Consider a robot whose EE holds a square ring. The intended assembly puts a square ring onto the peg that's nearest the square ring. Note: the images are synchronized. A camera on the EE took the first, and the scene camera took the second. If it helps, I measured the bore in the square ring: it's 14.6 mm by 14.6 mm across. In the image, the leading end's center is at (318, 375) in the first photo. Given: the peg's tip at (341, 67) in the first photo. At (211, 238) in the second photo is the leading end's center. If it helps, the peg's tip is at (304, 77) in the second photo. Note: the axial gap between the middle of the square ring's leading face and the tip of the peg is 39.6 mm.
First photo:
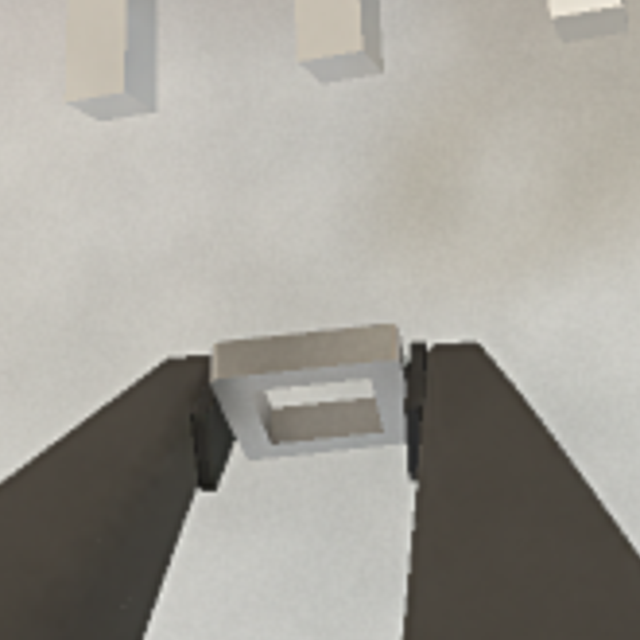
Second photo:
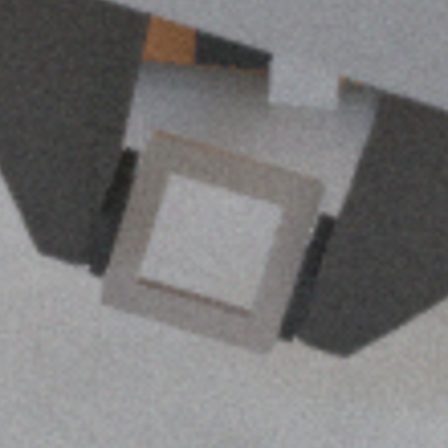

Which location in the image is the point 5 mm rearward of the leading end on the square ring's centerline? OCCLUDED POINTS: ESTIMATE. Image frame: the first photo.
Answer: (319, 411)

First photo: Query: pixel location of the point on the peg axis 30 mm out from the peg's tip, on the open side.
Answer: (353, 290)

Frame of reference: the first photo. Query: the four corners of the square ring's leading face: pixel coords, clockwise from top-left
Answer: (210, 340), (397, 320), (414, 406), (248, 424)

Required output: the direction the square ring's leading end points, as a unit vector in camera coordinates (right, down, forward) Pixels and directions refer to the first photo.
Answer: [-0.10, -0.77, 0.64]

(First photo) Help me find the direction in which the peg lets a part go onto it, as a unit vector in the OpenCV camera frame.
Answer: [-0.09, -0.95, 0.31]

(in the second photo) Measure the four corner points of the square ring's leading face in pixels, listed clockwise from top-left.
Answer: (151, 127), (325, 180), (270, 348), (99, 295)

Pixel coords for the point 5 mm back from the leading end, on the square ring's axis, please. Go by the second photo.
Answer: (210, 245)

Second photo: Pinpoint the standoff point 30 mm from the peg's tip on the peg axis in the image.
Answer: (274, 183)

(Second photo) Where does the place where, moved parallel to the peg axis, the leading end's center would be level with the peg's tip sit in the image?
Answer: (256, 94)

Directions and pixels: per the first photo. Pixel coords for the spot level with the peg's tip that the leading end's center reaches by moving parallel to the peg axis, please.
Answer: (306, 83)

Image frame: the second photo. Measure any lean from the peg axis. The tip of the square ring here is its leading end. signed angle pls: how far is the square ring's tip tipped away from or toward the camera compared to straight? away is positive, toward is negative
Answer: +22°

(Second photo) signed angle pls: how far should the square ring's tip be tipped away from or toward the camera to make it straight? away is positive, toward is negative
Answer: -22°

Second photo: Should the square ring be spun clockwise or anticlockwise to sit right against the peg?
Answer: anticlockwise

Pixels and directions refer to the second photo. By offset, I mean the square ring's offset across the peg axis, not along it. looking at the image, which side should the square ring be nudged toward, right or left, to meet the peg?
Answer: right

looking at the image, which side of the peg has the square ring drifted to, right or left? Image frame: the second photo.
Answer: left

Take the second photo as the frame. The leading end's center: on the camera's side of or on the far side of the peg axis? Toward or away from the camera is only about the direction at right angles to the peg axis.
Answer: far side

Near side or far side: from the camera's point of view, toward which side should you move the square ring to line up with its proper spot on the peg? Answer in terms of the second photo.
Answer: Near side
